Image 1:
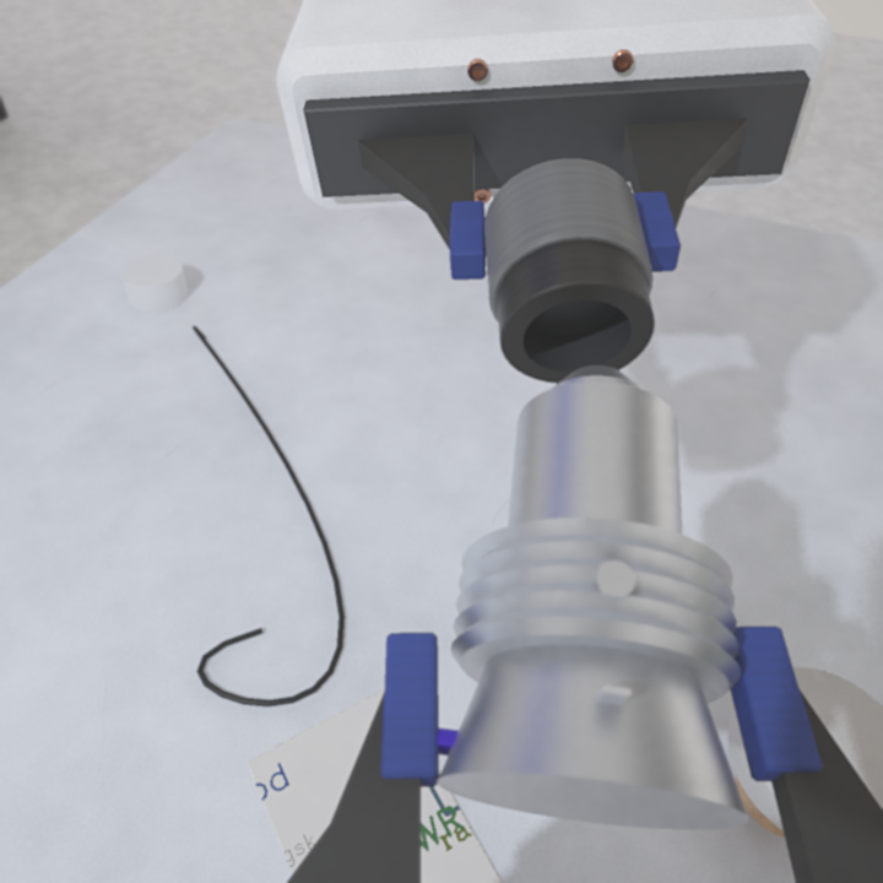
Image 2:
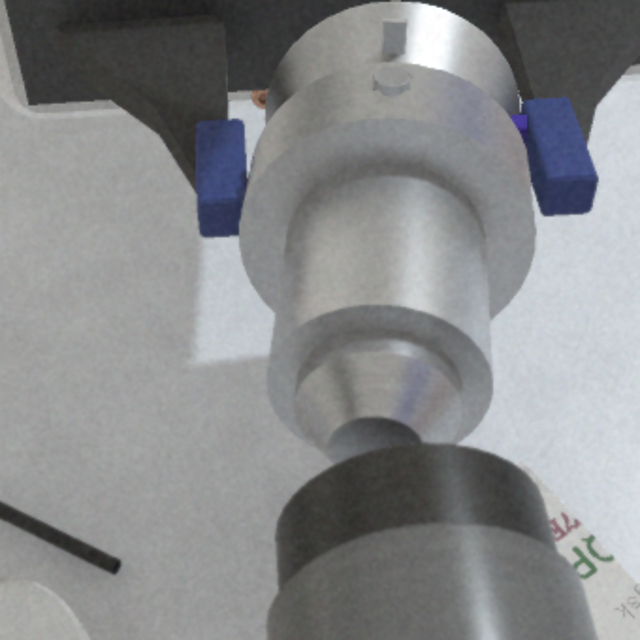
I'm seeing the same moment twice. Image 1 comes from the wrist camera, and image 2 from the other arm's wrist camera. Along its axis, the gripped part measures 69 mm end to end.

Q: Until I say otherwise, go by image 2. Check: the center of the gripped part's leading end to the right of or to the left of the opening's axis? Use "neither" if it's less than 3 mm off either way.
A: neither
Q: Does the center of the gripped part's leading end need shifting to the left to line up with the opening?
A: no
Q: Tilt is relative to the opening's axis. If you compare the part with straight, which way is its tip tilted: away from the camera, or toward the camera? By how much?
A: Toward the camera, 2 degrees
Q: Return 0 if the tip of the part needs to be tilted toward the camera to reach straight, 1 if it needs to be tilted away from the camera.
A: 1
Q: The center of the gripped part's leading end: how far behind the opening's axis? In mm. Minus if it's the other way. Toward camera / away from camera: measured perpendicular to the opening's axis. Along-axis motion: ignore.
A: -0.5
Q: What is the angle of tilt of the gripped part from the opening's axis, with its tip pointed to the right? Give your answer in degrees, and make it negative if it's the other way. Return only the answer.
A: -8
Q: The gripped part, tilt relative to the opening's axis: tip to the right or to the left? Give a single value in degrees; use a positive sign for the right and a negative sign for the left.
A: -8
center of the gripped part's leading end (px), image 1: [596, 384]
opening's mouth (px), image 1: [576, 337]
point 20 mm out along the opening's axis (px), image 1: [589, 425]
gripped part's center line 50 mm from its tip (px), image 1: [589, 660]
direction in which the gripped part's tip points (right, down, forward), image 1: [0.13, -0.84, 0.53]
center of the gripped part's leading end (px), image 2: [375, 449]
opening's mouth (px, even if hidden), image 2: [408, 528]
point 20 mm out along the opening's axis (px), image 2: [386, 395]
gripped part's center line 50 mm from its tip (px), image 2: [387, 192]
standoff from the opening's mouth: 11.3 mm
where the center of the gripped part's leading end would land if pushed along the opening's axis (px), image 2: [387, 528]
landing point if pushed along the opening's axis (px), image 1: [589, 336]
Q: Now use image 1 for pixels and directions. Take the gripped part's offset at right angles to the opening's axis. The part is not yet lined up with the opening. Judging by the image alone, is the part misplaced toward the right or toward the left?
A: Toward the right
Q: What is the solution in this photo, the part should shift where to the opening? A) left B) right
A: A
